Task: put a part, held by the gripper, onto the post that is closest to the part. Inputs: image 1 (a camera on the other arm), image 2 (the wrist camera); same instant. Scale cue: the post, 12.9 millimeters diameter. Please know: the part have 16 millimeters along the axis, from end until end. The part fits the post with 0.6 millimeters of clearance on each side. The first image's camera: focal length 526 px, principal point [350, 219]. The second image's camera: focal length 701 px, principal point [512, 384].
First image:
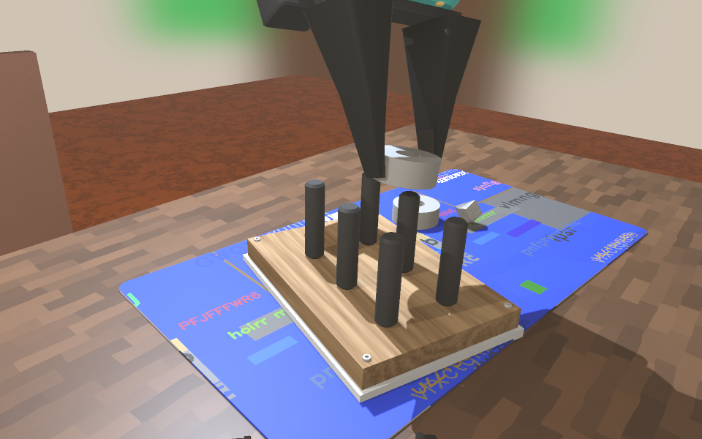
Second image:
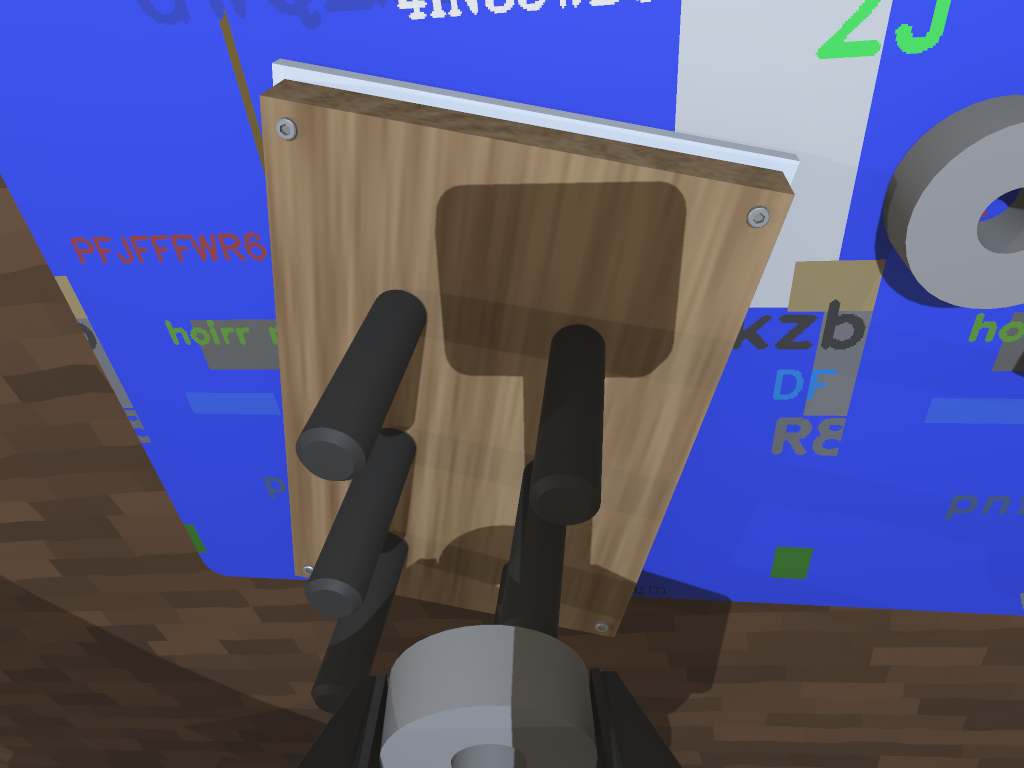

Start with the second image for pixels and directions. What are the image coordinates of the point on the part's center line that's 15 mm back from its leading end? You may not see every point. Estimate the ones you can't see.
[489, 758]
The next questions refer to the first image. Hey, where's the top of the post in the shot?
[409, 193]
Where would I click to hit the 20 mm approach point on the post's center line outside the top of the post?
[412, 162]
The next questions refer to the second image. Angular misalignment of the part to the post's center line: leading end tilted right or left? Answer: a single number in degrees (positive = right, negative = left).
-8.4
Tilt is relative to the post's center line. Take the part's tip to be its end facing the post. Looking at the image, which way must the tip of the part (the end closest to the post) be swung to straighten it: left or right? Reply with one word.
right
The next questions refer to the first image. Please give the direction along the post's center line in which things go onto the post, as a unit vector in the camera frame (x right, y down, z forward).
[-0.03, 0.91, 0.42]
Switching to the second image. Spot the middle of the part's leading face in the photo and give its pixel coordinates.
[489, 682]
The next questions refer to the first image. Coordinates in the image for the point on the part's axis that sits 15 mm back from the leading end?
[407, 154]
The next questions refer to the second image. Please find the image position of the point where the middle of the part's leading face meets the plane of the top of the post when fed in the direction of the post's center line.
[496, 637]
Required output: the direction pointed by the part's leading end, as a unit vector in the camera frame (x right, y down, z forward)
[-0.02, -0.60, 0.80]
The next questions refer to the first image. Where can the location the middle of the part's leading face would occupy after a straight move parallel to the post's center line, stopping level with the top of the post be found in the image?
[401, 195]
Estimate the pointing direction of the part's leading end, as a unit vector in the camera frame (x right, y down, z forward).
[-0.15, 0.93, 0.33]
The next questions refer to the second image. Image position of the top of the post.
[526, 642]
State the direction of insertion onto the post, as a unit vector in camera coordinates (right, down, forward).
[0.12, -0.59, 0.80]
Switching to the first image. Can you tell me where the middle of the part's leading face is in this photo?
[402, 179]
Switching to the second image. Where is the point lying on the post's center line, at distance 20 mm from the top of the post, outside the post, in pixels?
[515, 734]
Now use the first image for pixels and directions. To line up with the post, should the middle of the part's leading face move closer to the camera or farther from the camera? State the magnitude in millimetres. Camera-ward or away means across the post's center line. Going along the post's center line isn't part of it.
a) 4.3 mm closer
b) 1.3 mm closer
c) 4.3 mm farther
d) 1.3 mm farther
c
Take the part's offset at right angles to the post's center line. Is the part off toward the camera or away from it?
toward
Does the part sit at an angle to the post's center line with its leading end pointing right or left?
left
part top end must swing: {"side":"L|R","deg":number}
{"side":"L","deg":5.9}
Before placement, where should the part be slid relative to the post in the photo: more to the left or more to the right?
It should be slid more to the right.
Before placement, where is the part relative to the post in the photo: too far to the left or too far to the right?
It's too far to the left.
